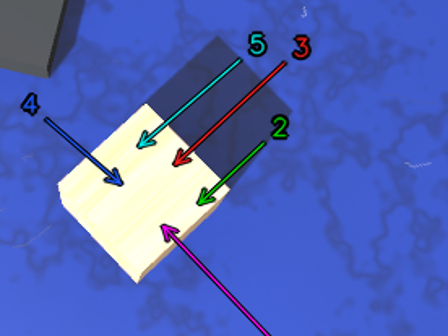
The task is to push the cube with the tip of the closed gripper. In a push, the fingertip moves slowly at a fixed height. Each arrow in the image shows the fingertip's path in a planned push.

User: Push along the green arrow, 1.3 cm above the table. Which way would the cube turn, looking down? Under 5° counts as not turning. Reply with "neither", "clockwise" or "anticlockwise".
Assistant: clockwise
